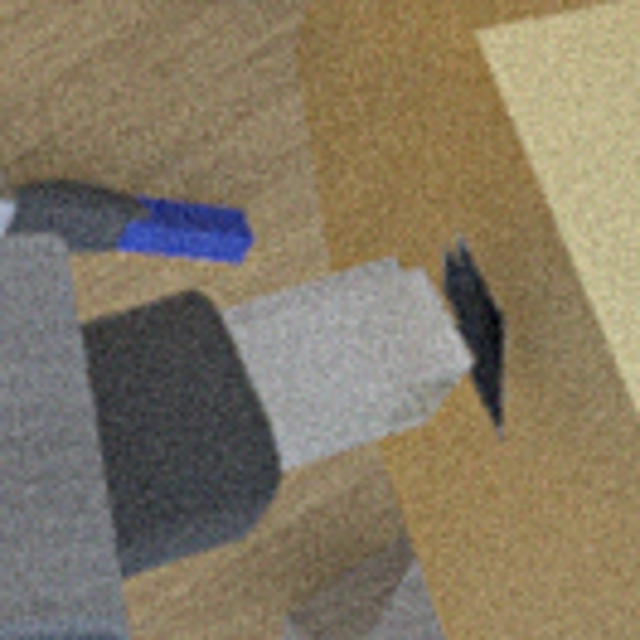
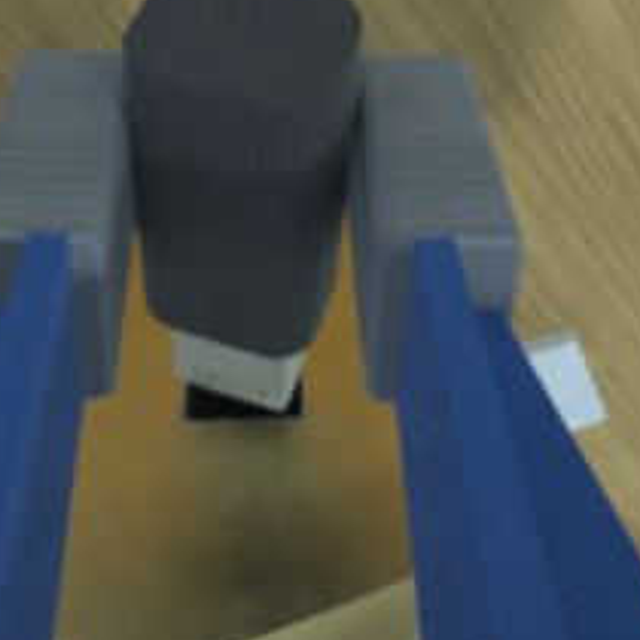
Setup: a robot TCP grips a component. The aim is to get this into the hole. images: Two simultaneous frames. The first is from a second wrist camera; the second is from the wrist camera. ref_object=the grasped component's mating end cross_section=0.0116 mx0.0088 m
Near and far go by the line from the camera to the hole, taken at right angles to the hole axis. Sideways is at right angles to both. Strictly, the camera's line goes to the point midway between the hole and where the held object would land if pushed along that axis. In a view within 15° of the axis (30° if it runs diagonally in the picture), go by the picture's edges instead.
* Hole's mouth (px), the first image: (480, 335)
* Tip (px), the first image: (426, 345)
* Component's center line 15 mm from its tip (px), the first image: (226, 410)
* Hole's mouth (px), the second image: (243, 392)
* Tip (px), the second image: (240, 369)
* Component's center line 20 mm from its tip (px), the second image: (241, 258)
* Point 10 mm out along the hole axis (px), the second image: (236, 330)
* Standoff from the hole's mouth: 4 mm
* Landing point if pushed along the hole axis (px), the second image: (242, 391)
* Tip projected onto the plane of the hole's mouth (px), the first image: (479, 333)

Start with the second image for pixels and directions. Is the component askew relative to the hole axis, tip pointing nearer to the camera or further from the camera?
Further

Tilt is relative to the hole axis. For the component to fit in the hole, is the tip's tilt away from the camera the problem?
Yes

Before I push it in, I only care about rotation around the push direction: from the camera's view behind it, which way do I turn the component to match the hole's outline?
Counterclockwise

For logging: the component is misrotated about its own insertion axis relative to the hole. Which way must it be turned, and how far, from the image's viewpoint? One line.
counterclockwise 20 degrees

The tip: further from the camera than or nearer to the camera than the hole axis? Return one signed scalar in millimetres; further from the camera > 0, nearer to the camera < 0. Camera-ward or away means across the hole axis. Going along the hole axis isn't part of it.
0

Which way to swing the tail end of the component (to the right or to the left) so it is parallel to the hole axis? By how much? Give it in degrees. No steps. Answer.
3° left

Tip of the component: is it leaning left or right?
Left.

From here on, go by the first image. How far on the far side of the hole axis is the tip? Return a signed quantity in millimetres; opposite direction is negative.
0
